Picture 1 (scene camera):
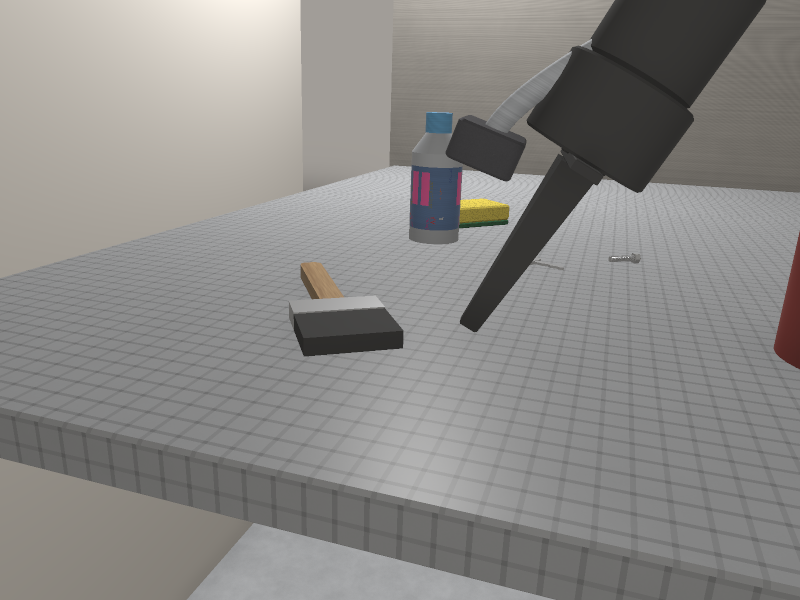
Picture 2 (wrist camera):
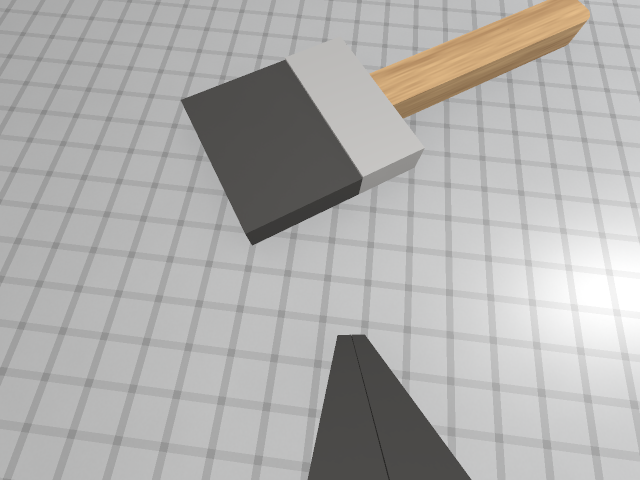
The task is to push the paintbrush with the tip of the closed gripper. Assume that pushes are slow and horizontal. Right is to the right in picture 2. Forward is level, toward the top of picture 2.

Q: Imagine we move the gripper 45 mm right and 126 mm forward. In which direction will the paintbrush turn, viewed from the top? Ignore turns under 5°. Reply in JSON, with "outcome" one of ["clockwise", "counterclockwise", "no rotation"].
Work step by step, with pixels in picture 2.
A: The push goes from (350, 352) to (443, 49).
In picture 2, it goes mostly up.
The center of mass is at (366, 105).
The push's line passes right of the center of mass.
Pushing up, right of the center of mass, turns it counterclockwise.
Answer: {"outcome": "counterclockwise"}

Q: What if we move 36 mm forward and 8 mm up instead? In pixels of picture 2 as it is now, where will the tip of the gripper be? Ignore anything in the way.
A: (349, 235)
